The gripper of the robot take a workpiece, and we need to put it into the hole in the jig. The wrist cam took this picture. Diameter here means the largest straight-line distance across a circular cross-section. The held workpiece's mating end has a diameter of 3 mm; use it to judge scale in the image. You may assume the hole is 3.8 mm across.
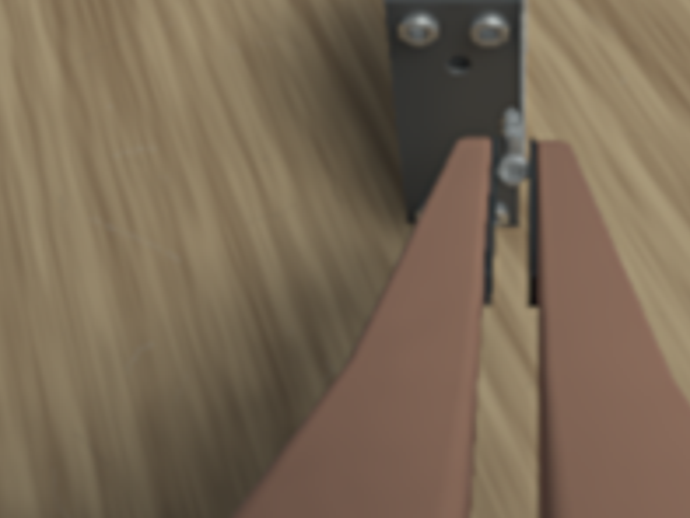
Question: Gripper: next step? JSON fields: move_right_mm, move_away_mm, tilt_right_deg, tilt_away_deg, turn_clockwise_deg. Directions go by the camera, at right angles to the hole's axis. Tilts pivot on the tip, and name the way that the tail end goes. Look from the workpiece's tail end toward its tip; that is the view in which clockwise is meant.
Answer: {"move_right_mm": -9.4, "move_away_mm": -4.2, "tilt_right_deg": 0, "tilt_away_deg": 33, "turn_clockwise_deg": 0}
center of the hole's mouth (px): (458, 64)
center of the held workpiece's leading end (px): (511, 117)
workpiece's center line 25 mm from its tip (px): (513, 168)
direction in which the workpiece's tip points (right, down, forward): [0.10, -0.25, 0.96]
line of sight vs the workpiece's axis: 17.7°
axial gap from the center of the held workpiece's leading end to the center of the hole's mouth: 7.7 mm
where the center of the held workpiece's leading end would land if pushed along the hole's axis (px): (512, 83)
